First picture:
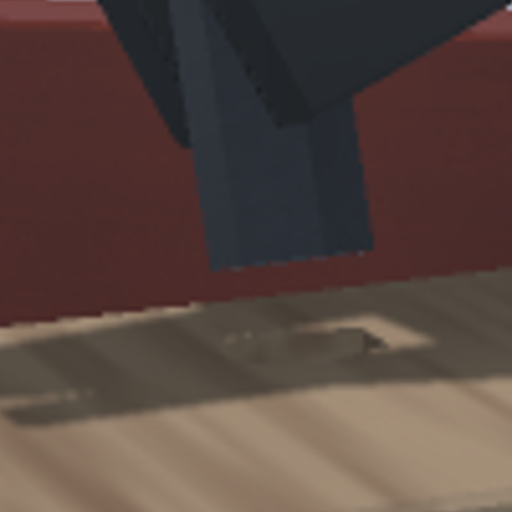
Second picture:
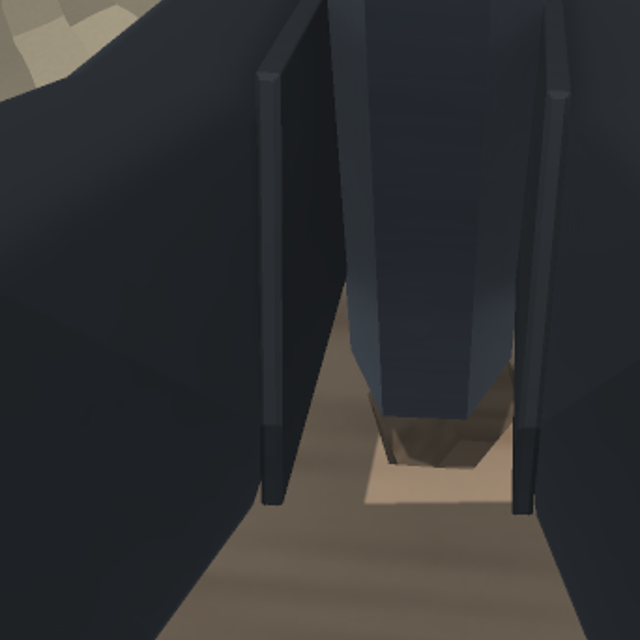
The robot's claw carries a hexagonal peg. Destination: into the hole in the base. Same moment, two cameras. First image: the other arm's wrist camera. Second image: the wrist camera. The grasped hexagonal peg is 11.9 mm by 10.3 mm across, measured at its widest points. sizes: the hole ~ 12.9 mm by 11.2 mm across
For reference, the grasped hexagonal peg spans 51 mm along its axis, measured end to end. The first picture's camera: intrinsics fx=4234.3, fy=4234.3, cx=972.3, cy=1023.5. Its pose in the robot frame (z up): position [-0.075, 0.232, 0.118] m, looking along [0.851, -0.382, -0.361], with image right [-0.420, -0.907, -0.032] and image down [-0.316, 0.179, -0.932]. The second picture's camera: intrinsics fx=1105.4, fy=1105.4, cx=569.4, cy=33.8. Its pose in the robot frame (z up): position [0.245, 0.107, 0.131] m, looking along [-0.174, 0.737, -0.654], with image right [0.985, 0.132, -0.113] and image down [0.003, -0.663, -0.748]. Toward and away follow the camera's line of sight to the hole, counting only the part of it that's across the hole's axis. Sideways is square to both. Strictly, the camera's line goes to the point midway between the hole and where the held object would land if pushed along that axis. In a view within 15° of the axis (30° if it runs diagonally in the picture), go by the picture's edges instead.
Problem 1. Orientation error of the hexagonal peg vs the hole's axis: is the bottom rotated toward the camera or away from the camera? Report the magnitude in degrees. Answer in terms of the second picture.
away, 5°

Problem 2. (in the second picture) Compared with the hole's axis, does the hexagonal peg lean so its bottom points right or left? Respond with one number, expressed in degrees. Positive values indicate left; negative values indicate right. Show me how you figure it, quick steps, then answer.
Bottom at [431, 353]
30 mm back along its center line: [435, 62]
If it were straight, that would be at [327, 56]
The difference has a component of 98.3 px right
At about 18.04 px/mm, that's 98.3 / 18.04 = 5.4 mm
Its top leans asin(5.4 / 30) = 10° that way, so its bottom points left
Answer: 10

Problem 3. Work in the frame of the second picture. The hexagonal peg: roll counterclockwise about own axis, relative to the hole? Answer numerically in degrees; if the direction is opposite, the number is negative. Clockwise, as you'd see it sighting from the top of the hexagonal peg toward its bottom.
8
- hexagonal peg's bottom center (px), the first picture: [292, 260]
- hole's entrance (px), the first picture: [301, 345]
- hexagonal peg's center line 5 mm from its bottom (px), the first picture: [281, 190]
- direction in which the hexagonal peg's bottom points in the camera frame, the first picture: [0.12, 0.98, 0.18]
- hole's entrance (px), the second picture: [446, 398]
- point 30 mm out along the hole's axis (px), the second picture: [353, 132]
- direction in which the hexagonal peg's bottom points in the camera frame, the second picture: [-0.09, 0.74, 0.67]
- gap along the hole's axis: 6.1 mm
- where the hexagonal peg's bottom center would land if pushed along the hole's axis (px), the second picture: [446, 397]
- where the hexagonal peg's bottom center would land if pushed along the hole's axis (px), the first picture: [300, 345]

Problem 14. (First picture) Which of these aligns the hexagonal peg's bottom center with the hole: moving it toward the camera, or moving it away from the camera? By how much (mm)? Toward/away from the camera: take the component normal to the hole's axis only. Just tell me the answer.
0.0 mm
